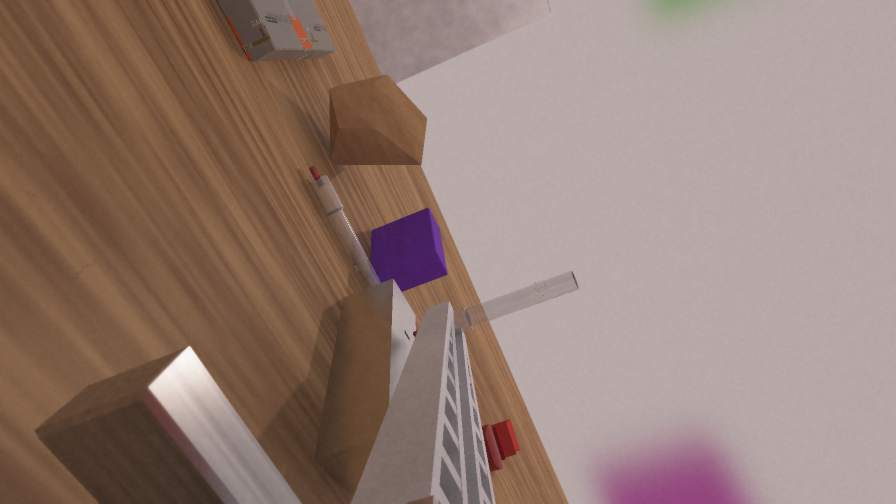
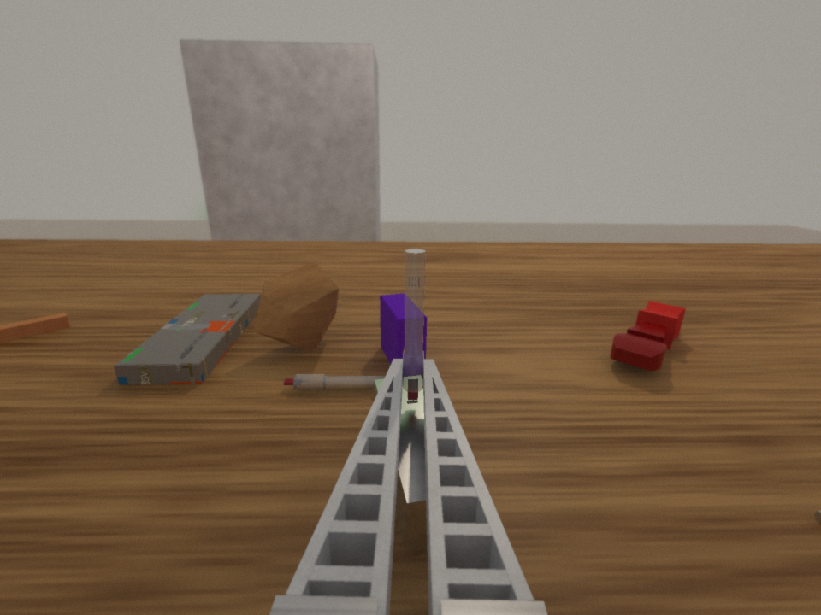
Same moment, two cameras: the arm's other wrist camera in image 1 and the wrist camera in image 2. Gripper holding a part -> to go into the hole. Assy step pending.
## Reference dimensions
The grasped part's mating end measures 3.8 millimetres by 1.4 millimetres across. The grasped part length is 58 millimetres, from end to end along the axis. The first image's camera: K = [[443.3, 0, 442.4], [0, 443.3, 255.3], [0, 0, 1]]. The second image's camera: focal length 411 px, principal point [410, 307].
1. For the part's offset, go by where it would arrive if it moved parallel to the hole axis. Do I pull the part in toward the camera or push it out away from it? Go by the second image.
Push it out away from the camera, 2.9 mm.

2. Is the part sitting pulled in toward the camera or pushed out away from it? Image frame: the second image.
Pulled in toward the camera, 2.9 mm.
